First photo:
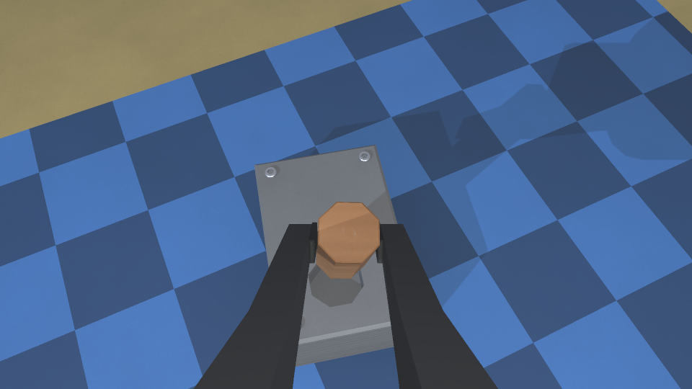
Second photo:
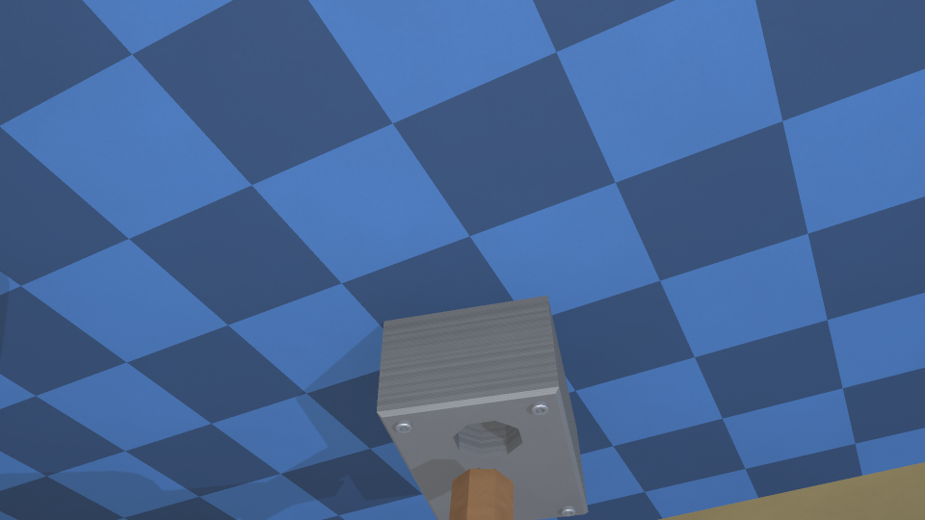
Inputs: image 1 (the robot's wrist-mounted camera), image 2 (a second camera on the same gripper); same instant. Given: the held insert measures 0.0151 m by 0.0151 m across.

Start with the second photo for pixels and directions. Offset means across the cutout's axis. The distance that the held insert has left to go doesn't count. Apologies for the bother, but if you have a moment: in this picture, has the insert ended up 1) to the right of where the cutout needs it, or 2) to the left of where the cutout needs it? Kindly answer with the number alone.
2
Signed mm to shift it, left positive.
-1.7 mm
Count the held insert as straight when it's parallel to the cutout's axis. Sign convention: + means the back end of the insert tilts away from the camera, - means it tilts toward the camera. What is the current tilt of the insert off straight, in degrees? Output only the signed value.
-14.5
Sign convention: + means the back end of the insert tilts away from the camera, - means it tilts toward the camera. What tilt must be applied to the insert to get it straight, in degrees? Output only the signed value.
+14.5
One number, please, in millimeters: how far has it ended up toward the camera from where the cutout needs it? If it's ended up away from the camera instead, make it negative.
-4.2 mm
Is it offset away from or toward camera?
Away
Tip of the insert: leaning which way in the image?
Right
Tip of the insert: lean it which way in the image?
Left
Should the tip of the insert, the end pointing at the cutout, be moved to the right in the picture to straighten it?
No
